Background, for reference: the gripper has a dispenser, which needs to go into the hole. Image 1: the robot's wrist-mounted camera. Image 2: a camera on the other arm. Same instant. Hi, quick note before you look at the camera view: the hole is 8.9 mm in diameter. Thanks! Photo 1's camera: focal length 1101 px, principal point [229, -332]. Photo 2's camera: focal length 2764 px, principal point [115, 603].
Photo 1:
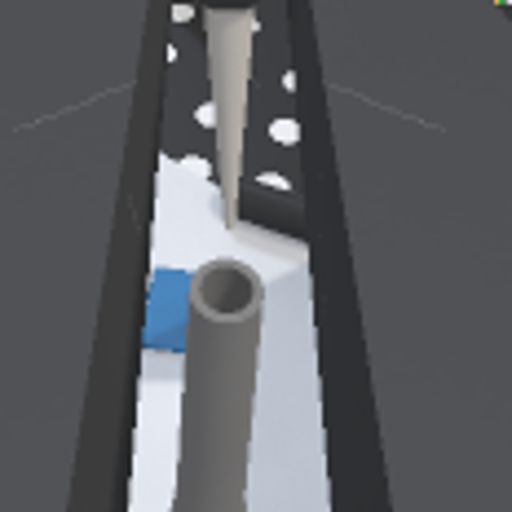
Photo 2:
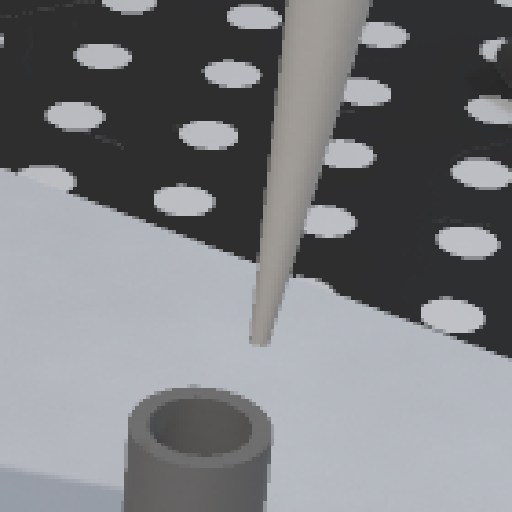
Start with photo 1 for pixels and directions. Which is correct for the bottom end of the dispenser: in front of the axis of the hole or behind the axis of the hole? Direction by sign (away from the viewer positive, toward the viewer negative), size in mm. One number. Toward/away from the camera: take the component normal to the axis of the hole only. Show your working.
Photo 1: tip at [229, 227], hole at [226, 289]
Photo 2: tip at [259, 341], hole at [200, 426]
Let g be the gap along the axis, d the offset away from photo 1's camera, and s the offset to the right in photo 1
s ≈ -0.3 mm
In photo 1 it looks 9.0 mm out along the axis: 0.67 g + 0.74 d = 9.0
In photo 2 it looks 4.3 mm across the axis (right is positive): 1.0 d + 0.03 s = 4.3
Solving: g = 8.7 mm, d = 4.3 mm
=> 4.3

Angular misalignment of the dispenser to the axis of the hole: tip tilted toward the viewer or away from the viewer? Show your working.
If it were straight, the dispenser would be seen about 44° from end-on
It's seen about 50° from end-on
Its top leans 50 - 44 = 6° away from the viewer, so its tip points toward the viewer
=> toward

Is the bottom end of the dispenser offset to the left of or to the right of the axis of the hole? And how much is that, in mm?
left, 0.3 mm

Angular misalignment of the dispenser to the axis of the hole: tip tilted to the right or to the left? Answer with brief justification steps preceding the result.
Tip at [229, 227]
30 mm back along its center line: [229, 64]
If it were straight, that would be at [241, 77]
The difference has a component of 12.9 px to the left
At about 6.33 px/mm, that's 12.9 / 6.33 = 2.0 mm
Its top leans asin(2.0 / 30) = 4° that way, so its tip points to the right
=> right
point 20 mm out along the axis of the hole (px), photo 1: [234, 193]
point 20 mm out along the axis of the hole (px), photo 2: [216, 222]
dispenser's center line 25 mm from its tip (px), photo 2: [315, 64]
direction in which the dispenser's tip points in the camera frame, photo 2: [-0.15, 0.82, 0.55]
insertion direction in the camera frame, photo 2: [-0.05, 0.79, 0.61]
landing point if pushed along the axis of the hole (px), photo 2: [251, 427]
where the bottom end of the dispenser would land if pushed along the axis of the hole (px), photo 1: [226, 267]
